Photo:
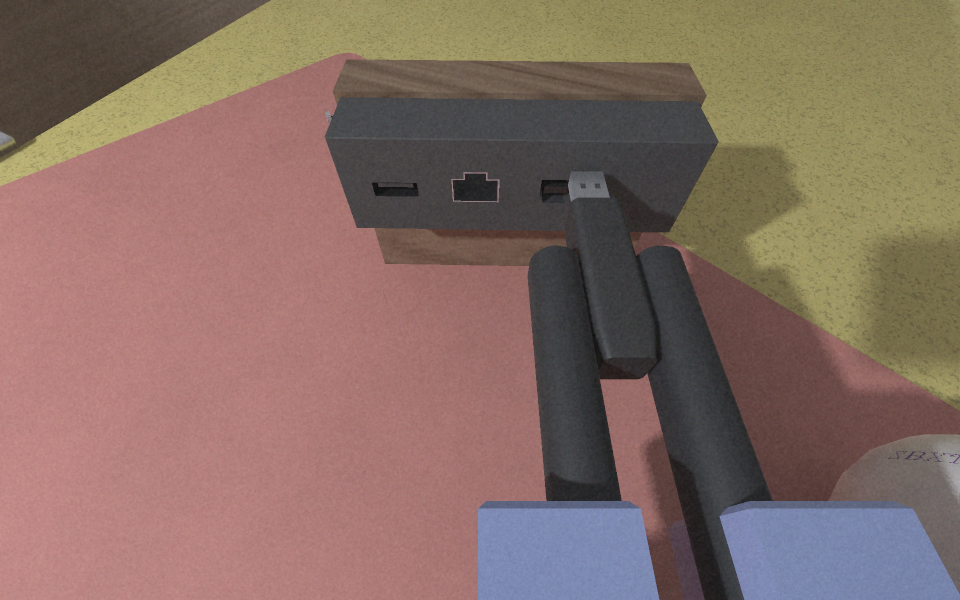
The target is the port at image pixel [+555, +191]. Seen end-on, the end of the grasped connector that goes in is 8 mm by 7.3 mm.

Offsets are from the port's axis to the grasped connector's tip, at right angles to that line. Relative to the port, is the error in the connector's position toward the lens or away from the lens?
Toward the lens
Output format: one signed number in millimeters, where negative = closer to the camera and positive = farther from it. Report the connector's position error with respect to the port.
-3.1
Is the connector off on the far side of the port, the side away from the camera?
No
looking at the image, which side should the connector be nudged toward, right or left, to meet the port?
left
